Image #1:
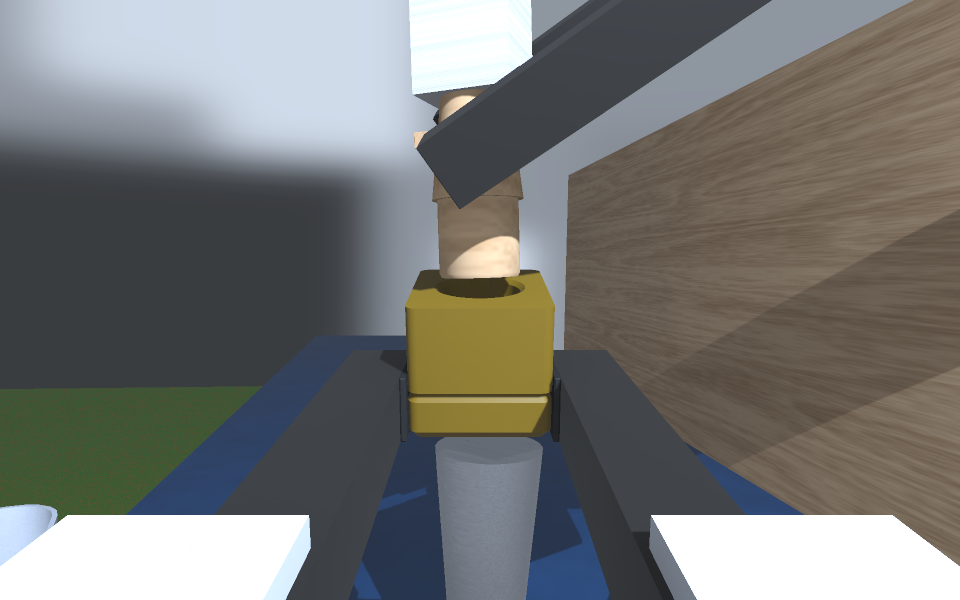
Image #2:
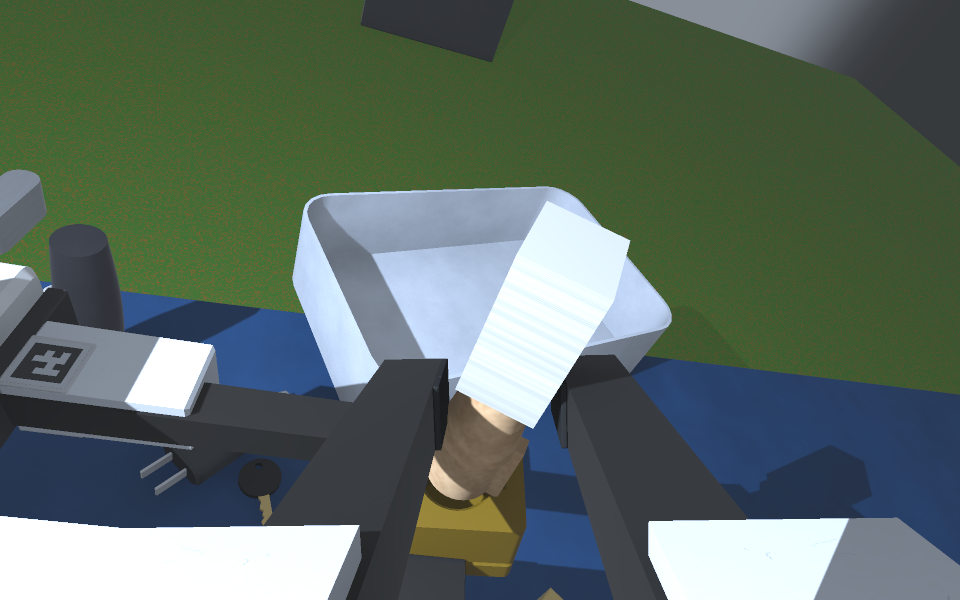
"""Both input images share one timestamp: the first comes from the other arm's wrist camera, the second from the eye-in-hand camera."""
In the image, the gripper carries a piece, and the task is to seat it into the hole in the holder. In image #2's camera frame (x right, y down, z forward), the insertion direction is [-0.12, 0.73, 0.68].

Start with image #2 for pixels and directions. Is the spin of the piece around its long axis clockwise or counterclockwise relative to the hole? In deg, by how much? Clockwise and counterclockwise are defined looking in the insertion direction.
Clockwise, 20°
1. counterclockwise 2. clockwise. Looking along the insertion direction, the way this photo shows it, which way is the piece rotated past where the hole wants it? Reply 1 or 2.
2
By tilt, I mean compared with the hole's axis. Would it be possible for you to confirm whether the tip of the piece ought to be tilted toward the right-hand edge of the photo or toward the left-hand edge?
It ought to be tilted toward the right-hand edge.
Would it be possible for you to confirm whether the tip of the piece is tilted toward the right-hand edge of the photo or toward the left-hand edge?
It is tilted toward the left-hand edge.
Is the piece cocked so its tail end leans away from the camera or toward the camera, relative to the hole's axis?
Away
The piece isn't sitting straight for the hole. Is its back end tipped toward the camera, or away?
Away
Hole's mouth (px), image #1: [479, 286]
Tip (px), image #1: [479, 276]
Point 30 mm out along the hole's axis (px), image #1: [479, 140]
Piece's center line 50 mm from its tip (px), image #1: [473, 33]
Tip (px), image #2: [458, 469]
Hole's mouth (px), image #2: [457, 474]
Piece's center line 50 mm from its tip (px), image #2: [531, 332]
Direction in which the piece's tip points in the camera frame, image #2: [-0.31, 0.71, 0.63]
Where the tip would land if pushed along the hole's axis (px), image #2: [457, 474]
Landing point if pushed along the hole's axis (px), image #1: [479, 286]
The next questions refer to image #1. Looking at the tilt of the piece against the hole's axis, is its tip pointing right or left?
Right
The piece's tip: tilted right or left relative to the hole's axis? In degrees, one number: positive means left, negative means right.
-2
